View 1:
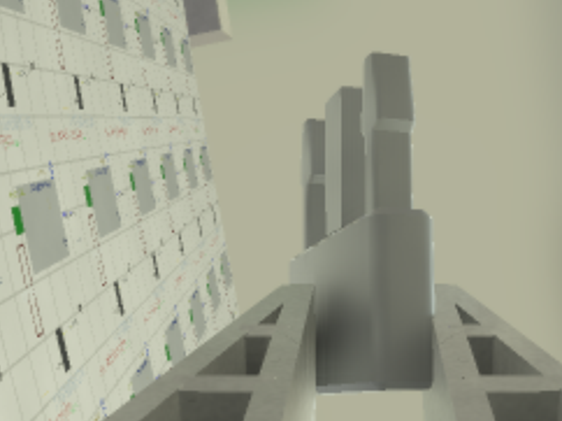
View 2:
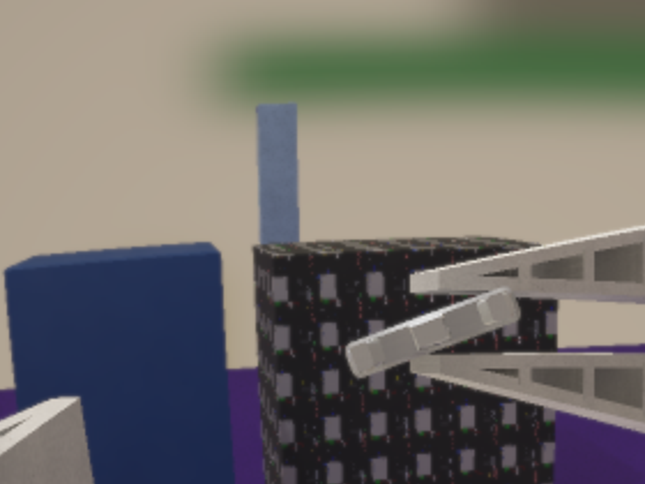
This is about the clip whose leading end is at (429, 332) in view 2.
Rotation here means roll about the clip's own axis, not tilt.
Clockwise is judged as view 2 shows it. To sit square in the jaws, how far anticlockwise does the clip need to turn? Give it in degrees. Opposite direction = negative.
-20
